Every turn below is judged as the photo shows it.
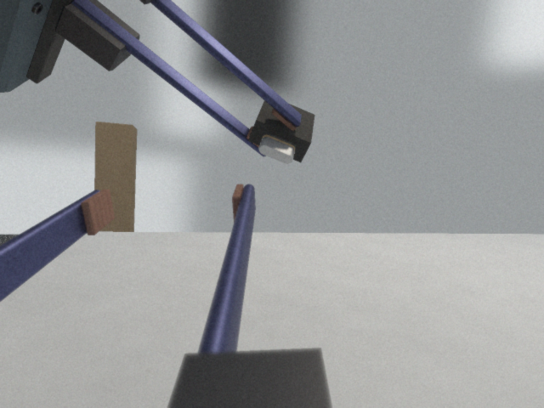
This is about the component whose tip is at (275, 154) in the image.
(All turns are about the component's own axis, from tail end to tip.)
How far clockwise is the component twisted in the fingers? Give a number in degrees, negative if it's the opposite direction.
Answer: -20.2
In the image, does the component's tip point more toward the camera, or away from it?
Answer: Toward
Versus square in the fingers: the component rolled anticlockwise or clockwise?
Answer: Anticlockwise
